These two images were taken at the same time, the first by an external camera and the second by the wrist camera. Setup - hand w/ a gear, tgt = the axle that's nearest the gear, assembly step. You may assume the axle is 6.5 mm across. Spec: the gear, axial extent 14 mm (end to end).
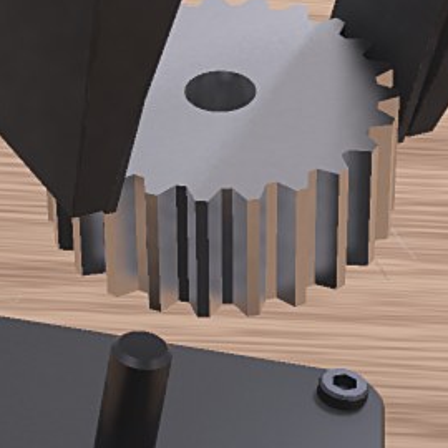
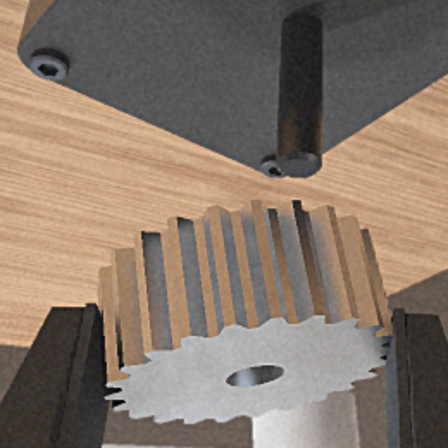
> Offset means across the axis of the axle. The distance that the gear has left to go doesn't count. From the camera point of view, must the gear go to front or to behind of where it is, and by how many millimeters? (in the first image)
To front, 5 mm
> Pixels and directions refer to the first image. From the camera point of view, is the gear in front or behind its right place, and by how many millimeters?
Behind, 5 mm
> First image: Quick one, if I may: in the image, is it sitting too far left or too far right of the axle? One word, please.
right
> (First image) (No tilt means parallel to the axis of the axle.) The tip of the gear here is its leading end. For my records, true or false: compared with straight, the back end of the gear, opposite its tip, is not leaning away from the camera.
True
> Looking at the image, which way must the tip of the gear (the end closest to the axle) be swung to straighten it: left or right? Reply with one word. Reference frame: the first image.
left
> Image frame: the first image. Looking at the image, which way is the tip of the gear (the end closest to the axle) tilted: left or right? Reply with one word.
right
